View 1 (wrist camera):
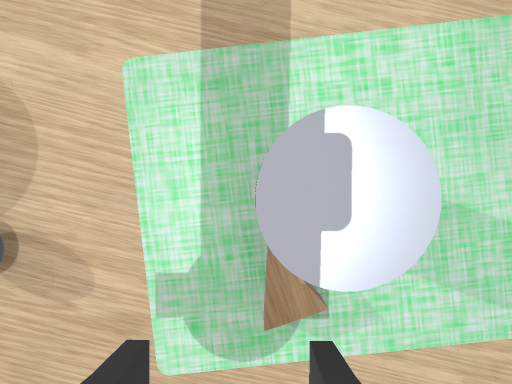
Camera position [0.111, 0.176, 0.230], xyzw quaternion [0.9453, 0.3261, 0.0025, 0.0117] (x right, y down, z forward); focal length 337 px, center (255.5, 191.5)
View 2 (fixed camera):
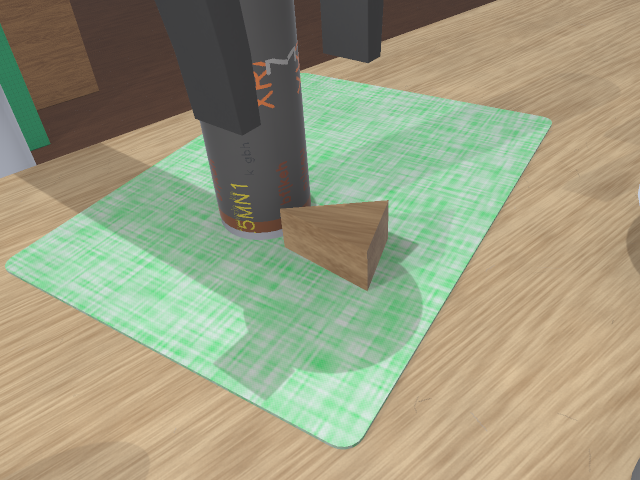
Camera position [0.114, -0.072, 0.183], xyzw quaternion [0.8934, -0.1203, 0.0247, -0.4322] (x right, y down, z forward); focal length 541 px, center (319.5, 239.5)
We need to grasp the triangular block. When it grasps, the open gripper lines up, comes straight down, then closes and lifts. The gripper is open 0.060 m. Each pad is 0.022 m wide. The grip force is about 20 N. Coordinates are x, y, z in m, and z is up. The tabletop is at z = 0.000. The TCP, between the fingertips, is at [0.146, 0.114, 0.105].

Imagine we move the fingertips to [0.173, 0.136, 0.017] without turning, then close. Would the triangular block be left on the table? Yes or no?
No

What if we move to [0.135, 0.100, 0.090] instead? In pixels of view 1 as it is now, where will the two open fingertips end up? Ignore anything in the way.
[117, 361] and [261, 362]

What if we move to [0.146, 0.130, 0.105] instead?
[174, 337] and [335, 338]
